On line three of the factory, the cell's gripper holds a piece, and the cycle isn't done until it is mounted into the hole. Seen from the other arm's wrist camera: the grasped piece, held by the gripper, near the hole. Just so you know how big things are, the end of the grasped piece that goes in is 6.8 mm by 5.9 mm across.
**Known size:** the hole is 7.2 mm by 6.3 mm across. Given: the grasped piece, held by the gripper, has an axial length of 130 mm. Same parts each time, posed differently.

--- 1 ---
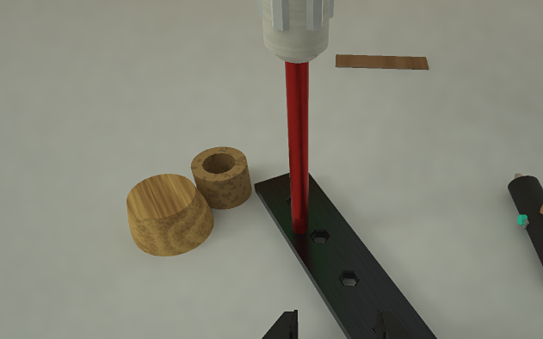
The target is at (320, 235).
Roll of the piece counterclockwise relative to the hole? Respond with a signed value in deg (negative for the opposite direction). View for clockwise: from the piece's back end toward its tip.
+0.9
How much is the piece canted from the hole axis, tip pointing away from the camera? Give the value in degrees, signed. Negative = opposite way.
+2.4
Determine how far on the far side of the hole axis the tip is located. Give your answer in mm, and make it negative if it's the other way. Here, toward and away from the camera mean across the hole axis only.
+4.1
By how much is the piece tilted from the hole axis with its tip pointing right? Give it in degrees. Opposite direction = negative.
-2.0

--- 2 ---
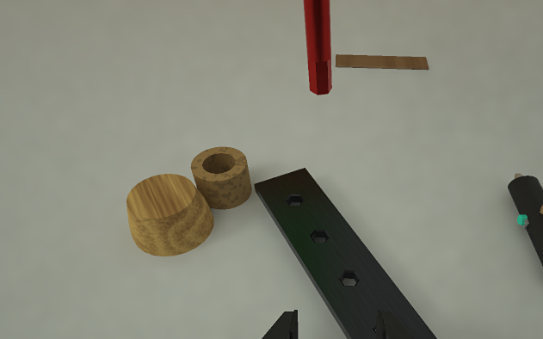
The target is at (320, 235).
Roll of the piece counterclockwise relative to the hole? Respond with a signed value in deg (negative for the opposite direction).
+14.5
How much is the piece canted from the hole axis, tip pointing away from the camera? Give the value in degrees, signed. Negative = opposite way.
-1.3
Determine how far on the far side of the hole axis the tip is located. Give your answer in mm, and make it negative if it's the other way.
+0.6
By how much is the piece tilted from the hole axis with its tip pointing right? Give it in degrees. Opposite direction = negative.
+2.0

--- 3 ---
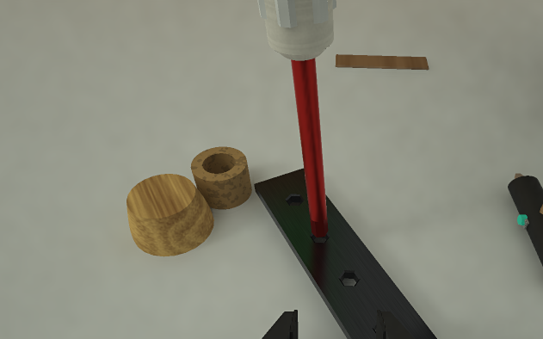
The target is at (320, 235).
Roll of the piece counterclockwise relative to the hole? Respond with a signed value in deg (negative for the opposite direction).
+8.8
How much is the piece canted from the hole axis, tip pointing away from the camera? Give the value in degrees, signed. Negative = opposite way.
+1.5
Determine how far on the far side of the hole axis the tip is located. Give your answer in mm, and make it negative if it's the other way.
0.0
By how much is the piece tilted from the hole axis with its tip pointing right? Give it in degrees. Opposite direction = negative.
+3.0

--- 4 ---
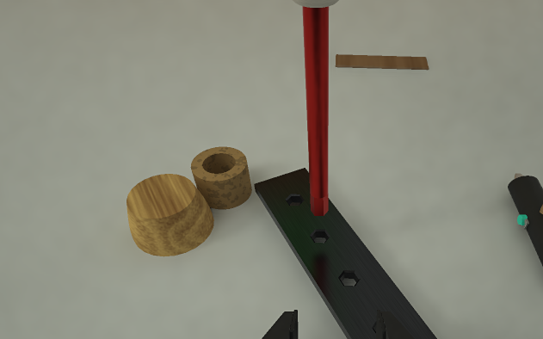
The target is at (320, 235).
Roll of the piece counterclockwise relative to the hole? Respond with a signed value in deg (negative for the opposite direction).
0.0
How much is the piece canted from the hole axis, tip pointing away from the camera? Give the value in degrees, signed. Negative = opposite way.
+0.4
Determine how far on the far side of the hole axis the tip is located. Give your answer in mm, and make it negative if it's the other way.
+0.1
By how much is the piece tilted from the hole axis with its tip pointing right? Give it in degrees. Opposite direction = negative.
-0.1

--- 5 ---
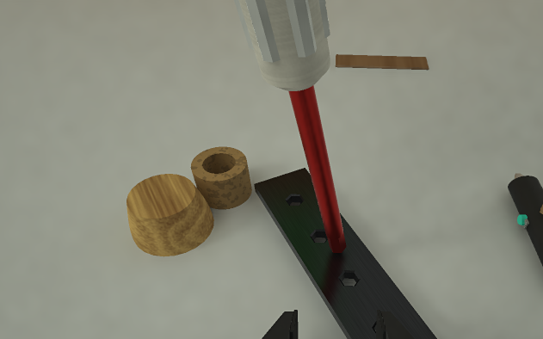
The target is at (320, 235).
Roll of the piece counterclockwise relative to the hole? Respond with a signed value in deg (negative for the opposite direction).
-3.1
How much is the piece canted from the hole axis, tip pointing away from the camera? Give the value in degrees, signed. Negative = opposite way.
+5.1
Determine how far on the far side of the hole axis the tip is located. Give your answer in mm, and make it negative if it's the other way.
-8.1
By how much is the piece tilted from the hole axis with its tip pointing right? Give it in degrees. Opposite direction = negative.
+8.9

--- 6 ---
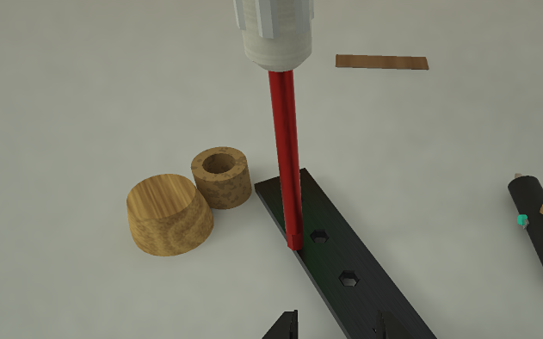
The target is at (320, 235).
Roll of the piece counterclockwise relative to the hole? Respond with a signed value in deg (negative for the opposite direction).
+18.0
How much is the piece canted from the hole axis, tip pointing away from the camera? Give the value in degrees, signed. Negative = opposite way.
0.0
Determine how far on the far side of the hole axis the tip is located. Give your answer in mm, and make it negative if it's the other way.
-5.2
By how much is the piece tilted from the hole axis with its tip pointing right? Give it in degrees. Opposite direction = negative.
0.0

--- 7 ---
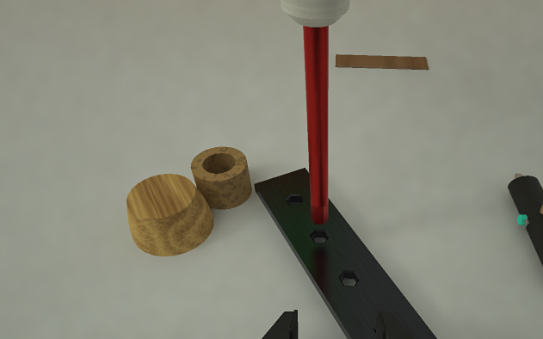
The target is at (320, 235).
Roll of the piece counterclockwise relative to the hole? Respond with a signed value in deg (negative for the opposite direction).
0.0
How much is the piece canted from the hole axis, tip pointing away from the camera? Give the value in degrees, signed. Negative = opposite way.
0.0
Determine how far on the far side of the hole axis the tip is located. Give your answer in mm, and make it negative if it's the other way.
0.0
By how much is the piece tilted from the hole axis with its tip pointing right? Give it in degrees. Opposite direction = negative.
0.0
